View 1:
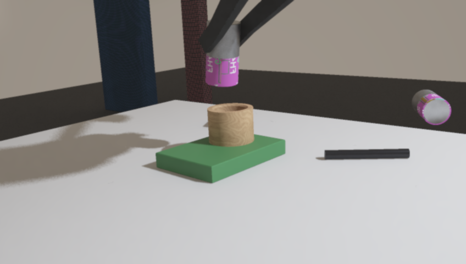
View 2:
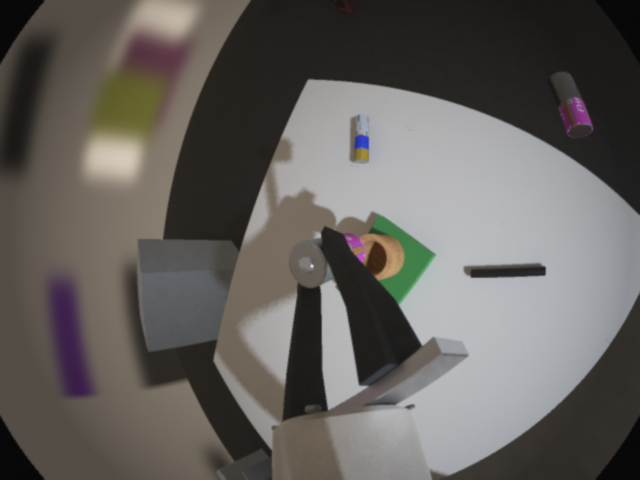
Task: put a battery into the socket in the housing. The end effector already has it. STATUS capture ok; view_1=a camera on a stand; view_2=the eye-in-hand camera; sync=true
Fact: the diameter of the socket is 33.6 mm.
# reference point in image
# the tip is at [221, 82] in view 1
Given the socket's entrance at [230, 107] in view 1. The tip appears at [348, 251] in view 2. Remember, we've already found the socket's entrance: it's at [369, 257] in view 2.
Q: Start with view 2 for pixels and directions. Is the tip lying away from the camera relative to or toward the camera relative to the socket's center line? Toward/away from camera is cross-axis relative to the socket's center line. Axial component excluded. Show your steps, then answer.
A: View 2: tip at [348, 251], socket at [369, 257]
View 1: tip at [221, 82], socket at [230, 107]
Let g be the gap along the axis, d the offset away from view 2's camera, and s the offset downward in view 2
s ≈ -7.5 mm
In view 2 it looks 18.5 mm out along the axis: 0.48 g + 0.88 d + 0.03 s = 18.5
In view 1 it looks 26.3 mm out along the axis: 0.98 g + 0.01 d - 0.2 s = 26.3
Solving: g = 25.2 mm, d = 7.5 mm
=> away
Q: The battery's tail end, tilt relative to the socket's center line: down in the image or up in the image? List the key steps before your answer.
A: Tip at [348, 251]
50 mm back along its center line: [315, 261]
If it were straight, that would be at [309, 252]
The difference has a component of 9.5 px down in the image
At about 1.39 px/mm, that's 9.5 / 1.39 = 6.8 mm
Its tail end leans asin(6.8 / 50) = 8° that way, so its tip points up in the image
=> down
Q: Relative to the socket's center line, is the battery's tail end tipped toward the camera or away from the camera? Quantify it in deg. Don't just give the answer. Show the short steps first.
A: Tip at [348, 251]
50 mm back along its center line: [315, 261]
If it were straight, that would be at [309, 252]
The difference has a component of 4.7 px toward the camera
At about 1.02 px/mm, that's 4.7 / 1.02 = 4.6 mm
Its tail end leans asin(4.6 / 50) = 5° that way, so its tip points away from the camera
=> 5° toward
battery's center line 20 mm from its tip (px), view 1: [222, 63]
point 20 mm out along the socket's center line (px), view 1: [229, 88]
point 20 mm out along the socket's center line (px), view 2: [359, 258]
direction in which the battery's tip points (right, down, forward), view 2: [0.57, -0.11, 0.81]
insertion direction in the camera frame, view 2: [0.66, 0.02, 0.75]
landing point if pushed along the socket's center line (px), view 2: [362, 250]
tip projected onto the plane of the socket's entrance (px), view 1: [222, 106]
